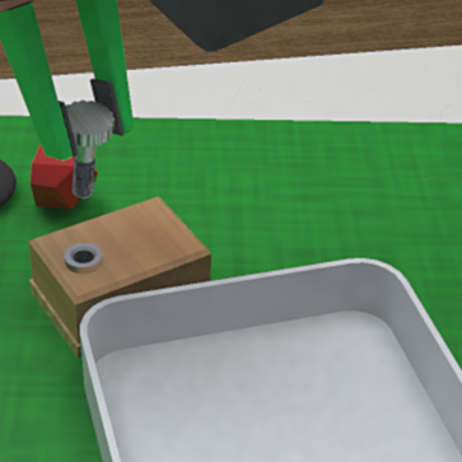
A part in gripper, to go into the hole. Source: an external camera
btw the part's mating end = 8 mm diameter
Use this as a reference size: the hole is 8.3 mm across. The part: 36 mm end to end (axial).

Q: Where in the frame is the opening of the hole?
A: (83, 254)

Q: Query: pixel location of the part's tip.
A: (82, 191)

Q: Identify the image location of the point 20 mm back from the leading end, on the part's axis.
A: (85, 151)

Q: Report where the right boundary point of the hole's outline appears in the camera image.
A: (93, 254)

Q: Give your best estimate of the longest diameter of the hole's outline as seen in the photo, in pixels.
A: 21

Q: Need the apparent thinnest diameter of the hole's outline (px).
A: 14

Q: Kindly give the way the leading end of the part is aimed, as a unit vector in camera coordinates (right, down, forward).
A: [-0.13, 0.64, 0.76]

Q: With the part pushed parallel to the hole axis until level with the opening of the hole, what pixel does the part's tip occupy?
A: (87, 250)

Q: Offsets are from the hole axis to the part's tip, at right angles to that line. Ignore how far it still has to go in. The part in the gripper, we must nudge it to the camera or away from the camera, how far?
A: To the camera, 2.5 mm.

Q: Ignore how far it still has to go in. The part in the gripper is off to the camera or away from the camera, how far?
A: Away from the camera, 2.5 mm.

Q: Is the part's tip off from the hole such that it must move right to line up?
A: No

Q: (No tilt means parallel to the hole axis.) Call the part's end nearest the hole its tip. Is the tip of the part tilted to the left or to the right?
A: The tip is tilted to the left.

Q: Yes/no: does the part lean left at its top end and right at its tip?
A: no

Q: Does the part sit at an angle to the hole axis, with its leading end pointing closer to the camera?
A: No

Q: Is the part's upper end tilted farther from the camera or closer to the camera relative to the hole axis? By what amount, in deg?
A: 7.3° closer
